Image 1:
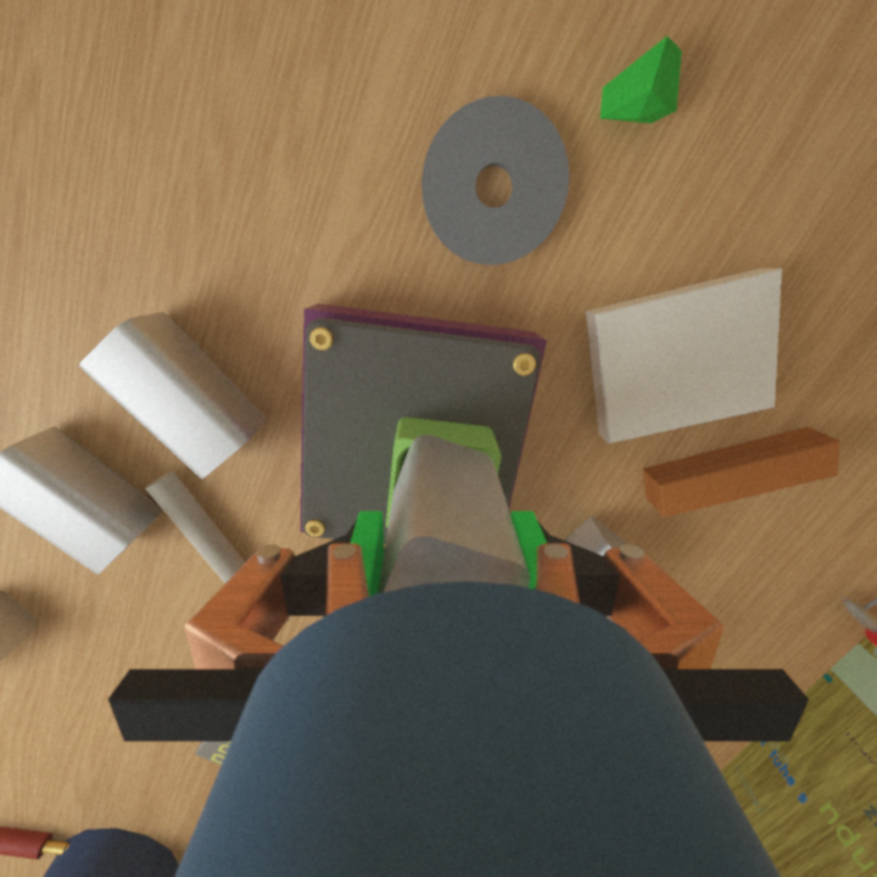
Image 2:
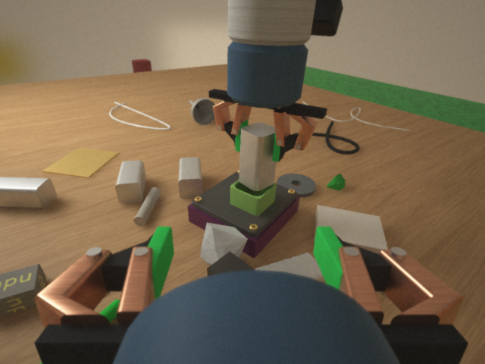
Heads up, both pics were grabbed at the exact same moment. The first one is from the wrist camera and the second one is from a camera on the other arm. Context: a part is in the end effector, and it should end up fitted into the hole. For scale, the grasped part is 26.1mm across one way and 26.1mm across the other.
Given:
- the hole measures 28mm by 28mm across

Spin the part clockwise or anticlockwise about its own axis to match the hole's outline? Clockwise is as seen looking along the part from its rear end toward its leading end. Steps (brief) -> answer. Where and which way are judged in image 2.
Across its leading end, its midline runs from x=246, y=175 to x=266, y=187
Matched to the hole, that would run from x=245, y=176 to x=268, y=186
So it's rolled about 12° clockwise
=> anticlockwise
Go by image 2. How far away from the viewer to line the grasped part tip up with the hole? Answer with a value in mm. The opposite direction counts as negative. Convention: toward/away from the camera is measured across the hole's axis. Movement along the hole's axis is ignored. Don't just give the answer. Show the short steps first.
Image 2: leading end at x=256, y=181, hole at x=253, y=185
Image 1: leading end at x=442, y=481, hole at x=441, y=491
Let g be the gap along the axis, d the offset away from image 2's camera, and s the offset to the right in image 2
s ≈ 2.0 mm
In image 2 it looks 3.5 mm out along the axis: 0.84 g + 0.54 d = 3.5
In image 1 it looks -3.1 mm out along the axis: 0.48 g - 0.82 d - 0.31 s = -3.1
Solving: g = 1.6 mm, d = 4.0 mm
=> -4.0
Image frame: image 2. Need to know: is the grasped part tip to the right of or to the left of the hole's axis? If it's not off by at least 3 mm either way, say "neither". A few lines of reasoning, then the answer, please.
Leading end at x=256, y=181, hole at x=253, y=185
Gap along the axis ≈ 1.6 mm
Pushed straight in, it lands at x=256, y=182
Its miss has a component of 2.2 px to the right
Scale that way ≈ 1.06 px/mm
Offset = 2.2 / 1.06 = 2.1 mm
=> neither
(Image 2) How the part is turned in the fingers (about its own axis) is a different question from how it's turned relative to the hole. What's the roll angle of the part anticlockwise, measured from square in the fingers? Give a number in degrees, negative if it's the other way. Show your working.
Across its leading end, its midline runs from x=246, y=175 to x=266, y=187
Square in the fingers, that would run from x=244, y=177 to x=269, y=185
So it's rolled about 20° clockwise
=> -20
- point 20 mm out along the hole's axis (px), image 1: x=443, y=527
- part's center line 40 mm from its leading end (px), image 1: x=447, y=563
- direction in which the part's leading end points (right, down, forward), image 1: [0.00, -0.38, 0.93]
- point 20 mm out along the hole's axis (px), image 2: x=255, y=166
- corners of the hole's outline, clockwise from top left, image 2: x=232, y=186, x=249, y=174, x=274, y=183, x=258, y=197
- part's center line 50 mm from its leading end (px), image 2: x=260, y=131
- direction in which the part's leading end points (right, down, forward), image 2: [-0.02, 0.84, 0.54]
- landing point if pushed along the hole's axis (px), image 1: x=442, y=478
